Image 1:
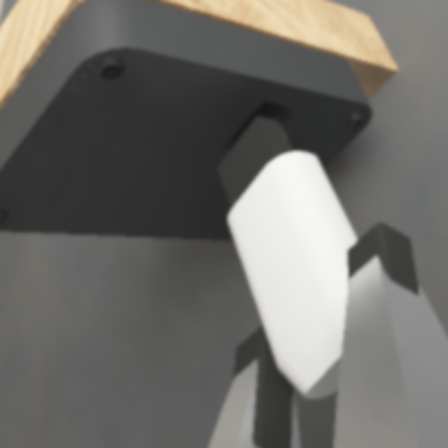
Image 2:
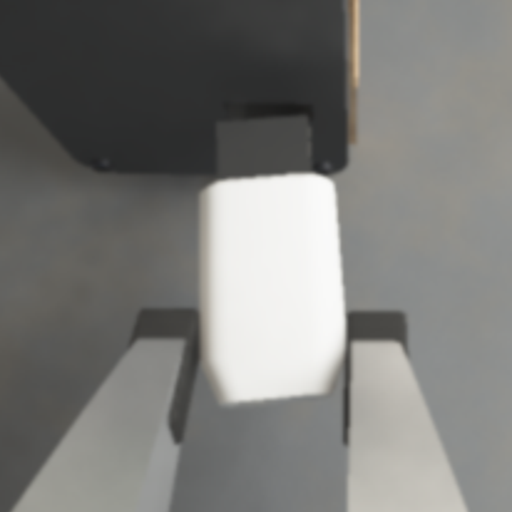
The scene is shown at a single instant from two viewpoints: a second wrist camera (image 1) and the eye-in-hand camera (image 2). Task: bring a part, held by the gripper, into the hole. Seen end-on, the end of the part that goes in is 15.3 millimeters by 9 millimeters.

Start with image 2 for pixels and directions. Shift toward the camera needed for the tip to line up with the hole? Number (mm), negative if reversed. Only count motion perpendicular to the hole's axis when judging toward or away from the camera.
-3.2
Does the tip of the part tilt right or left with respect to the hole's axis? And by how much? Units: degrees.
left, 5.9°
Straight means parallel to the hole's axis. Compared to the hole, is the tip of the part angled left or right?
Left.
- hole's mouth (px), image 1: [259, 127]
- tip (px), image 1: [253, 144]
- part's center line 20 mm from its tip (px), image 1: [287, 226]
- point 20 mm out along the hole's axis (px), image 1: [287, 211]
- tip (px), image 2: [265, 129]
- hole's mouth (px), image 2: [270, 115]
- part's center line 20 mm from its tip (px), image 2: [269, 237]
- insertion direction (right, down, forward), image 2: [0.01, -0.92, 0.39]
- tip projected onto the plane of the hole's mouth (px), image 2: [266, 106]
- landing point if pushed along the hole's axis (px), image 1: [247, 126]
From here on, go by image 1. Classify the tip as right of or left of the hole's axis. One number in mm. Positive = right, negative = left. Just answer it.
-2.4
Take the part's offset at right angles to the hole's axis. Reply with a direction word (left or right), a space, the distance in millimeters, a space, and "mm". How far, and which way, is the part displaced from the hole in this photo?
left 2.4 mm
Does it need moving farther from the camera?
Yes.
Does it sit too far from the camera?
No.
